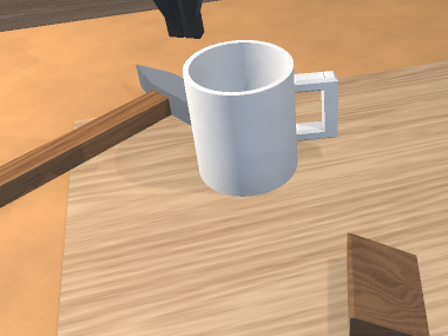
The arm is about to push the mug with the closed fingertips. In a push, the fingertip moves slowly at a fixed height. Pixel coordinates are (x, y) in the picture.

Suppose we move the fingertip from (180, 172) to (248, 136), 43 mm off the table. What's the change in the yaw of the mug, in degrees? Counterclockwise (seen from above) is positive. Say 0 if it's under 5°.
11
